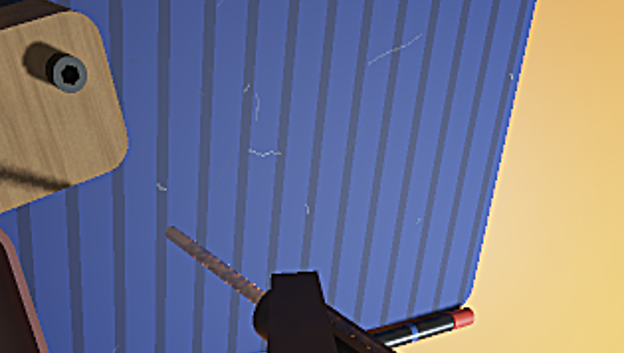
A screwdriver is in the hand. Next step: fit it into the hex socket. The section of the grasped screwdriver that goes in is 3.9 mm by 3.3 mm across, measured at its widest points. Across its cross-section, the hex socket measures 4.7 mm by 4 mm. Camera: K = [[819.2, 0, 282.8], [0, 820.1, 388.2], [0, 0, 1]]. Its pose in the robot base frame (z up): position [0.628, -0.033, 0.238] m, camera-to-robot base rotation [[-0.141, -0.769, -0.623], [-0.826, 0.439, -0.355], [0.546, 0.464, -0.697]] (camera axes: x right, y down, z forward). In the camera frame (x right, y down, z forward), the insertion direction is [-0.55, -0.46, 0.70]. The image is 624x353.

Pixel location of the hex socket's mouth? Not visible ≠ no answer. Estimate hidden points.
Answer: x=70, y=74
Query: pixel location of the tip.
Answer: x=170, y=231
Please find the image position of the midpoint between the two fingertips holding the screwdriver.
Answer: x=296, y=317
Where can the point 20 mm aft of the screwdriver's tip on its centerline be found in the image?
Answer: x=209, y=260
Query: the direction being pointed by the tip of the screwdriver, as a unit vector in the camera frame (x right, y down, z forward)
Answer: [-0.59, -0.49, 0.64]
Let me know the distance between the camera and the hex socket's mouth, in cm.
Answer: 22.5 cm
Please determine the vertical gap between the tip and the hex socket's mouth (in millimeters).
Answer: 14.7 mm
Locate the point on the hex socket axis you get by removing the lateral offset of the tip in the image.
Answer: x=92, y=87
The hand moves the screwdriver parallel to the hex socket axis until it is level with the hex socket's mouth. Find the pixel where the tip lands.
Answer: x=147, y=214
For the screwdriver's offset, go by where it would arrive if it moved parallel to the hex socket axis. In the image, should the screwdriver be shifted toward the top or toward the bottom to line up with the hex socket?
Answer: Toward the top
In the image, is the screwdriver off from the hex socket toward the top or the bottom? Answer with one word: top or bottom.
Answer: bottom
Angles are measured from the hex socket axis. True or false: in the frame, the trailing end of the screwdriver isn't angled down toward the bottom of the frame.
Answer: False
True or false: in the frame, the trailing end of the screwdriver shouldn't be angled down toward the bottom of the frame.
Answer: True
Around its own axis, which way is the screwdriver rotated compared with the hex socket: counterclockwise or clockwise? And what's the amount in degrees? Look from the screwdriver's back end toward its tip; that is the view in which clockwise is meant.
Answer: Unclear from this view: probably between 15° clockwise and 16° counterclockwise. I'd look again from closer, or from another side.
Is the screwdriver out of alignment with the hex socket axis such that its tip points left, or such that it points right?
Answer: Left
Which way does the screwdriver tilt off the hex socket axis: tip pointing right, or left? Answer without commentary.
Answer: Left
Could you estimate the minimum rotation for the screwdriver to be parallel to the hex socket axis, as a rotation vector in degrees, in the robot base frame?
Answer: [-2, 4, 0]
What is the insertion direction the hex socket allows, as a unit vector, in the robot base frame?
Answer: [0.00, 0.00, -1.00]
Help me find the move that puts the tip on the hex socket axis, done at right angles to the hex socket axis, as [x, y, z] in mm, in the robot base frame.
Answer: [42.7, 10.0, 0.0]
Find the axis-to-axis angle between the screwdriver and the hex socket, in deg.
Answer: 4°
